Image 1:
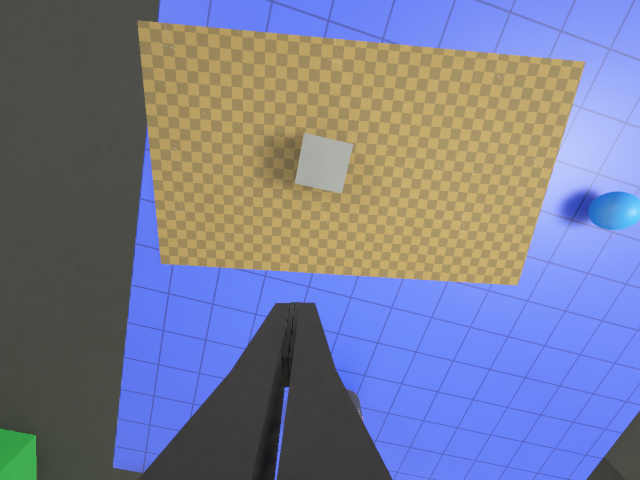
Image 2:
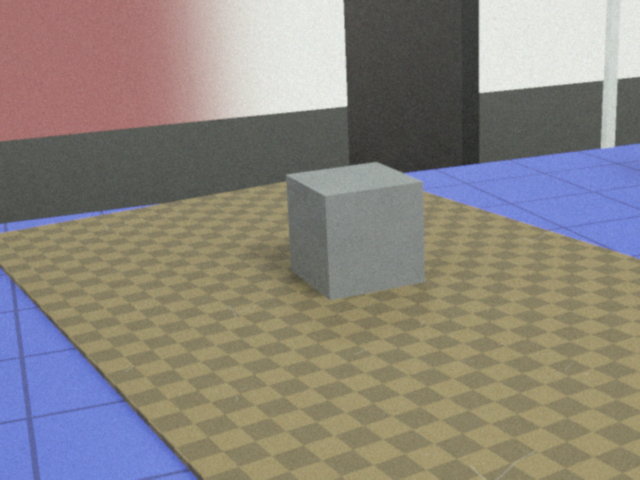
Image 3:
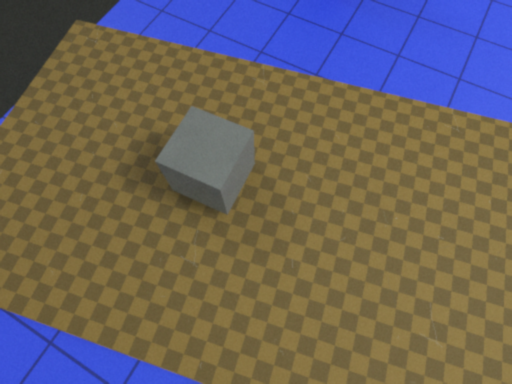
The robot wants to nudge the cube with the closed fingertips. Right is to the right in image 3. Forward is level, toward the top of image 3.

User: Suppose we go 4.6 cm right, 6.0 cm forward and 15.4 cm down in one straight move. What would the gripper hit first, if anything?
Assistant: Nothing
